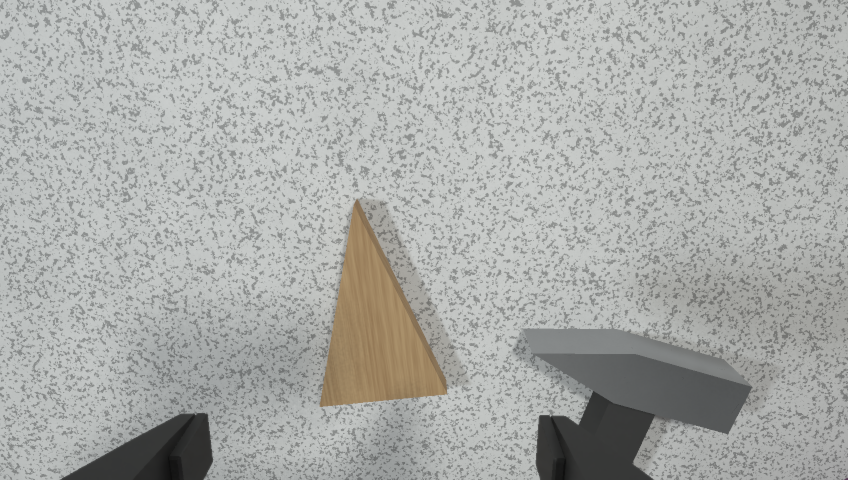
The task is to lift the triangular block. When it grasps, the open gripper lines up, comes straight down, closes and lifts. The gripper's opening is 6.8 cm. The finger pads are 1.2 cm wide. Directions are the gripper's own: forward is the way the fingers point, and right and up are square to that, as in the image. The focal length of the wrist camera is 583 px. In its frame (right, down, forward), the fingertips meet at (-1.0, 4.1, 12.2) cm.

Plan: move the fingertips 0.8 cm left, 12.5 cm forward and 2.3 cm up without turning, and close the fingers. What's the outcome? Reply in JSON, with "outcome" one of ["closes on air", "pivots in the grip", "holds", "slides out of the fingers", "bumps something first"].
{"outcome": "holds"}
